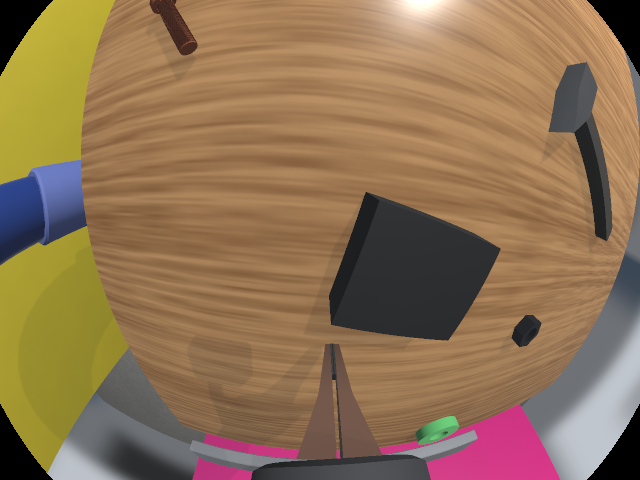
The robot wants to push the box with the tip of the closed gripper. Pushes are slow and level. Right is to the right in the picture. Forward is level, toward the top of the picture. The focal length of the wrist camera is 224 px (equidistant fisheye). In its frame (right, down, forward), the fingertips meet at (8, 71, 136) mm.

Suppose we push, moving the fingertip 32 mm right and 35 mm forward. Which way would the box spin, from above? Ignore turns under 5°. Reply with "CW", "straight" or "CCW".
straight
